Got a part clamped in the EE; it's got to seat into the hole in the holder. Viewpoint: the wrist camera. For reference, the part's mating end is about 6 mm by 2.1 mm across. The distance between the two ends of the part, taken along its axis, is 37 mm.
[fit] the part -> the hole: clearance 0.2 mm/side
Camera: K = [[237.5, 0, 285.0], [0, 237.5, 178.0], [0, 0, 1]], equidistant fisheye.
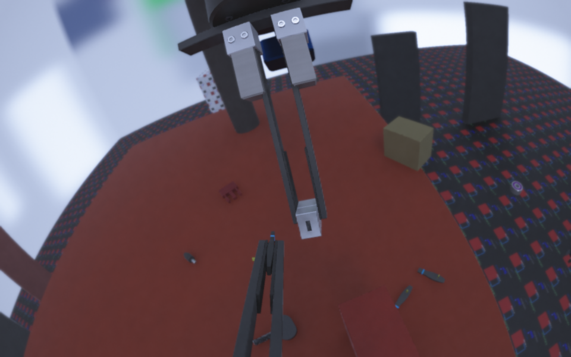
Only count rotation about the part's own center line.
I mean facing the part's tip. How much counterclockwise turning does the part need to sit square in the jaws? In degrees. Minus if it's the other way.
0
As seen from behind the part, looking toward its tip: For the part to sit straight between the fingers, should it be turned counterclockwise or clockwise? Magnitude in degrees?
0°
